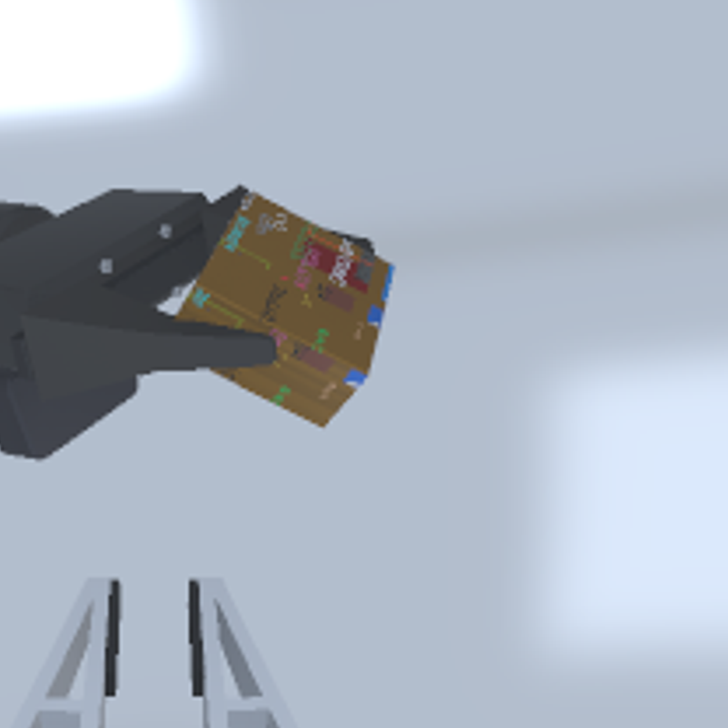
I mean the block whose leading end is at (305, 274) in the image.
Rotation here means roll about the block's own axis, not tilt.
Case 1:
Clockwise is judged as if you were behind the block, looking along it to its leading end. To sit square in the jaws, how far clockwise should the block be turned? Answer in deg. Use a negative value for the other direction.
-17

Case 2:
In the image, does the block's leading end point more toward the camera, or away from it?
toward

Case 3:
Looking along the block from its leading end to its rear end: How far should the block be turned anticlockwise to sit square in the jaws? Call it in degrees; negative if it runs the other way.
-17
